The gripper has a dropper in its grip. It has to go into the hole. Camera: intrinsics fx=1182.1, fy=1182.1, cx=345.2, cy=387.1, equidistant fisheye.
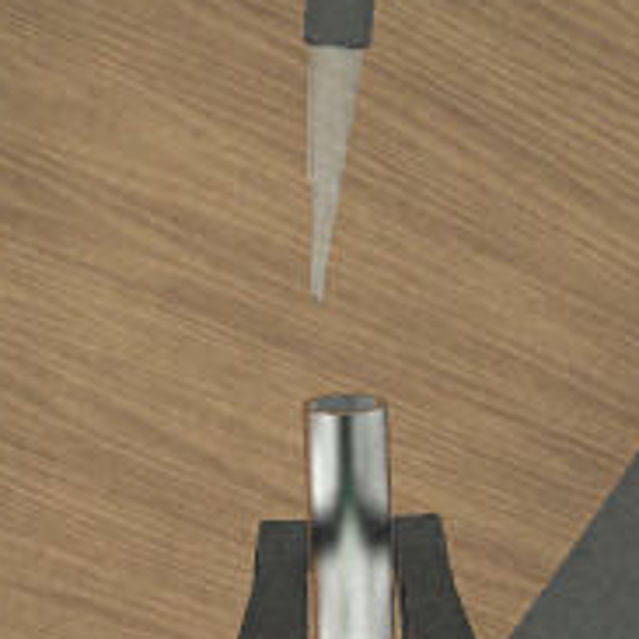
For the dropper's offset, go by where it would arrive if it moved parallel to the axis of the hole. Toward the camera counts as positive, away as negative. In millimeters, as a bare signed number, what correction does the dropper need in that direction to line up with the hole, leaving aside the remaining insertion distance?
11
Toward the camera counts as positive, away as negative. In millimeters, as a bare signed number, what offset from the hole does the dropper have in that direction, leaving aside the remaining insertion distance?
-11
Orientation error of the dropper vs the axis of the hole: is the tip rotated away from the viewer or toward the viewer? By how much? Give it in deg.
toward, 1°
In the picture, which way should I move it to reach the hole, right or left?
right
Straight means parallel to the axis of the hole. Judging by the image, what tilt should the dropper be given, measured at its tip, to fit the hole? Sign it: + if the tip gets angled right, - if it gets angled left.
7°
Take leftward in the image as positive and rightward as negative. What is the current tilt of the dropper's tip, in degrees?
7°
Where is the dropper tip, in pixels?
(316, 296)
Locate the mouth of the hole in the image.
(344, 403)
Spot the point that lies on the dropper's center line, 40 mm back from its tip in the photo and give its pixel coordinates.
(335, 58)
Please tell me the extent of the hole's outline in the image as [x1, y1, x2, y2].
[312, 395, 377, 412]
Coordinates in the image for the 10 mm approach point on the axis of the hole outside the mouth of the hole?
(342, 343)
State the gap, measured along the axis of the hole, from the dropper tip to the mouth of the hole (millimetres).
16 mm
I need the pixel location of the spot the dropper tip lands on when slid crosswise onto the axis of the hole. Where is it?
(340, 307)
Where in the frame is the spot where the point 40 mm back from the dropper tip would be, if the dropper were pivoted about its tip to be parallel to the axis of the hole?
(305, 58)
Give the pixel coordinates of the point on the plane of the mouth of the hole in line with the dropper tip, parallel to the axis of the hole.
(320, 387)
